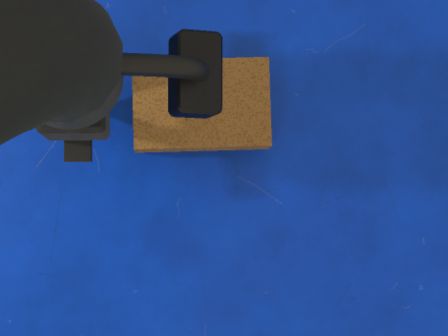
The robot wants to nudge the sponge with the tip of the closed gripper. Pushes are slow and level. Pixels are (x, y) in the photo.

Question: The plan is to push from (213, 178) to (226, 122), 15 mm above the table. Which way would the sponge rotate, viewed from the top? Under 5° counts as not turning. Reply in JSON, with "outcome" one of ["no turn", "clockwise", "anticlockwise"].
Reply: {"outcome": "anticlockwise"}
